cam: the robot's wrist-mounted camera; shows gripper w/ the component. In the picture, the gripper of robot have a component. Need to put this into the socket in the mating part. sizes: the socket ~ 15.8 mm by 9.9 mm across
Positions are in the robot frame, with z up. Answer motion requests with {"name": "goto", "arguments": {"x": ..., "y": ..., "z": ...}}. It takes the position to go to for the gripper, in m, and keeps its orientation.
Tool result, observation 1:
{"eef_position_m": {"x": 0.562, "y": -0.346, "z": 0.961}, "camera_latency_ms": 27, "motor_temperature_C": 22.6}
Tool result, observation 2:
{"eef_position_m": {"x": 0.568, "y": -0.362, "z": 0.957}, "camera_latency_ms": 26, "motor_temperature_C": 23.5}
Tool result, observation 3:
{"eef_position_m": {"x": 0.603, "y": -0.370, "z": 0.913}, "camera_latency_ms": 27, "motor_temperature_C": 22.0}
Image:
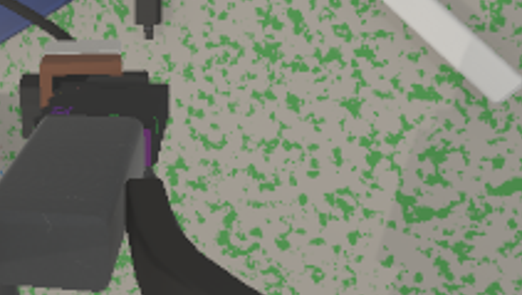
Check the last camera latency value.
27 ms
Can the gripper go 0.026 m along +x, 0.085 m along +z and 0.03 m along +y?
{"name": "goto", "arguments": {"x": 0.629, "y": -0.340, "z": 0.998}}
